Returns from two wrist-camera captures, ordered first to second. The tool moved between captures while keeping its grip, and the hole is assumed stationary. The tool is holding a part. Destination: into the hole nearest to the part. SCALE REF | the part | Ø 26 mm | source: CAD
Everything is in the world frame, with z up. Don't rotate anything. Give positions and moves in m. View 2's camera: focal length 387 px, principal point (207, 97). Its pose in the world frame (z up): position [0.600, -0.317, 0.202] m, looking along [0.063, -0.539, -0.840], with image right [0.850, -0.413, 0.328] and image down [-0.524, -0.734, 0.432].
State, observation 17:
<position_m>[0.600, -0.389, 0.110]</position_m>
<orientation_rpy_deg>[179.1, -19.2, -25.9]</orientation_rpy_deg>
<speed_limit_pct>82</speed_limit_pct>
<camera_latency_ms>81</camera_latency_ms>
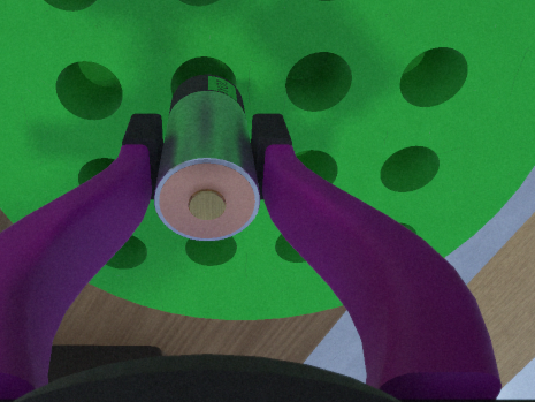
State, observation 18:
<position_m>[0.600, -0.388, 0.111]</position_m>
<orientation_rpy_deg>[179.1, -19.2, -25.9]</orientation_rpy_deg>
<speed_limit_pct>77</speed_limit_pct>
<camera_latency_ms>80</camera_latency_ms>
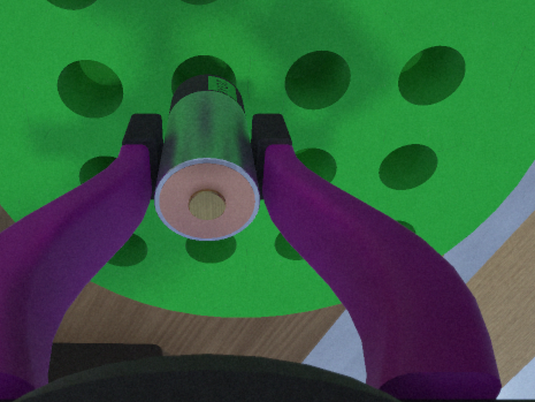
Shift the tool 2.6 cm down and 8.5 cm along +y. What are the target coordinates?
[0.600, -0.303, 0.085]
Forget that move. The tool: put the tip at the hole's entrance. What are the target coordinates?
[0.605, -0.392, 0.090]
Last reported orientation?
[179.1, -19.2, -25.9]
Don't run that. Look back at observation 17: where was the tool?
[0.600, -0.389, 0.110]
